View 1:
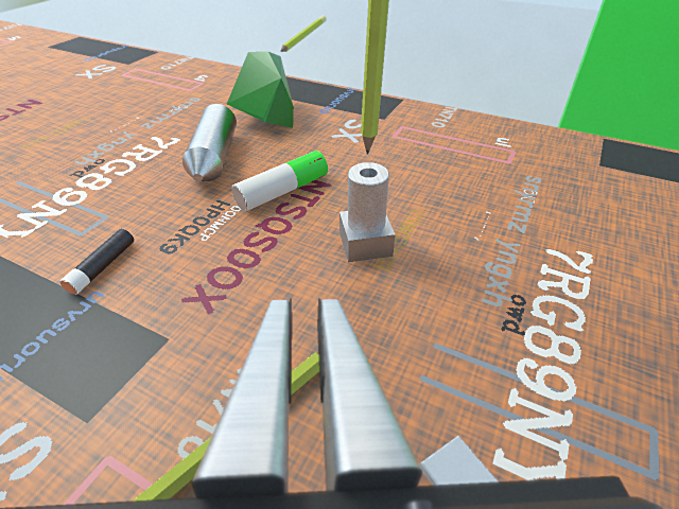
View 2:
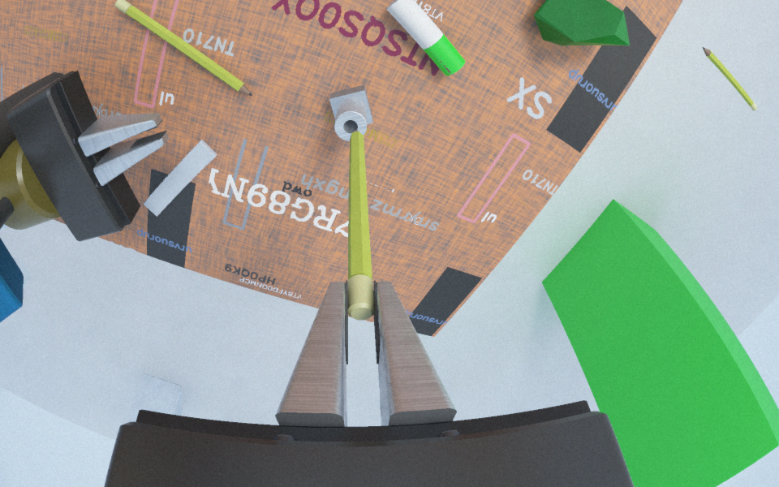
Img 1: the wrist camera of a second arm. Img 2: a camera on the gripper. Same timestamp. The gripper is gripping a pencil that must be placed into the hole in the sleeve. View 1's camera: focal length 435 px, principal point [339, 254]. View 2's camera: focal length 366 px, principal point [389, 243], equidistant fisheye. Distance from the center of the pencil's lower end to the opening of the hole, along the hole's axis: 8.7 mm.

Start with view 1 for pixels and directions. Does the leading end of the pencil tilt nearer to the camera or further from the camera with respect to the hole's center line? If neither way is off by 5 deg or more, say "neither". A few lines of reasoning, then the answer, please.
Leading end at [367, 153]
50 mm back along its center line: [375, 48]
If it were straight, that would be at [371, 48]
The difference has a component of 0.3 px further from the camera
At about 0.77 px/mm, that's 0.3 / 0.77 = 0.4 mm
Its rear end leans asin(0.4 / 50) = 0° that way
Answer: neither

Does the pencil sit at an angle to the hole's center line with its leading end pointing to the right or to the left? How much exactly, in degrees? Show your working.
Leading end at [367, 153]
50 mm back along its center line: [375, 48]
If it were straight, that would be at [371, 48]
The difference has a component of 3.5 px to the right
At about 2.36 px/mm, that's 3.5 / 2.36 = 1.5 mm
Its rear end leans asin(1.5 / 50) = 2° that way, so its leading end points to the left
Answer: 2 deg left

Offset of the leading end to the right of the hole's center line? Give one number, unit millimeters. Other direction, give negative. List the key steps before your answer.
Leading end at [367, 153], hole at [368, 172]
Gap along the axis ≈ 8.7 mm
Pushed straight in, it lands at [366, 168]
Its miss has a component of 1.9 px to the left
Scale that way ≈ 1.96 px/mm
Offset = 1.9 / 1.96 = 1.0 mm
Answer: -1.0

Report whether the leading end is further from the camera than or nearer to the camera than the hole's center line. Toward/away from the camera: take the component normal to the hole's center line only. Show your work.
View 1: leading end at [367, 153], hole at [368, 172]
View 2: leading end at [356, 130], hole at [350, 126]
Let g be the gap along the axis, d the offset away from view 1's camera, and s the offset to the right in view 1
s ≈ -1.0 mm
In view 1 it looks 9.4 mm out along the axis: 0.85 g + 0.53 d = 9.4
In view 2 it looks 3.9 mm across the axis (right is positive): 1.0 d + 0.05 s = 3.9
Solving: g = 8.6 mm, d = 4.0 mm
Answer: Further
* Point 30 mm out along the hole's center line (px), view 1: [371, 116]
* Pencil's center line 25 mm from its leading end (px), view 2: [356, 147]
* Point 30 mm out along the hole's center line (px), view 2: [349, 145]
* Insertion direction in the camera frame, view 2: [-0.07, -0.63, 0.77]
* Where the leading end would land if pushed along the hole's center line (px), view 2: [356, 125]

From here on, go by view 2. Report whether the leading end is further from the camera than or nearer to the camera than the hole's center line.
Nearer

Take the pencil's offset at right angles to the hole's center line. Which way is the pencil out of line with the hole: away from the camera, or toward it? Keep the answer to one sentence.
It is out of line toward the camera.
